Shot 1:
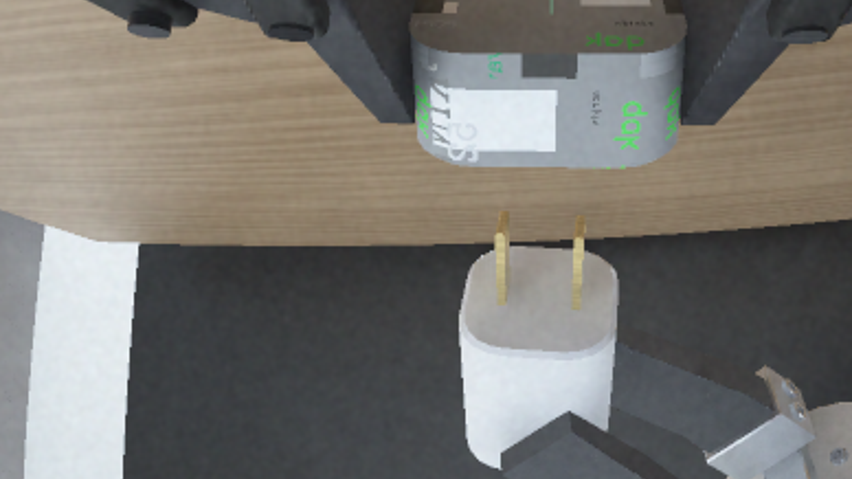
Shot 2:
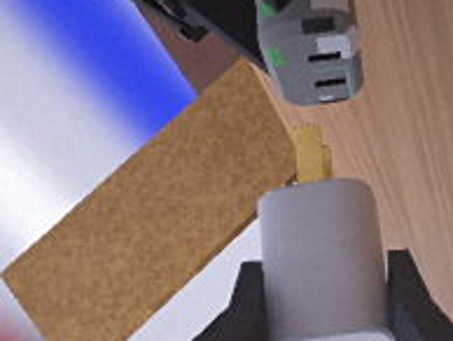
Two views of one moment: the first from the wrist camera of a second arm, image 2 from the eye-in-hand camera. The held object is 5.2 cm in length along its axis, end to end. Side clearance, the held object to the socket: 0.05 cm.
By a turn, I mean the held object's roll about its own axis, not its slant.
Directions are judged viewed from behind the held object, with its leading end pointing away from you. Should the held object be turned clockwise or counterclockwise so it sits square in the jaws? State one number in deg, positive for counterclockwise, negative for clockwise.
-10
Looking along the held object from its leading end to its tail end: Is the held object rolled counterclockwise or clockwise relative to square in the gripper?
clockwise
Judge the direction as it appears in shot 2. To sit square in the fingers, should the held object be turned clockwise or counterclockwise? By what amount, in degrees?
clockwise, 10 degrees
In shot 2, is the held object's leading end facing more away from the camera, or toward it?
away
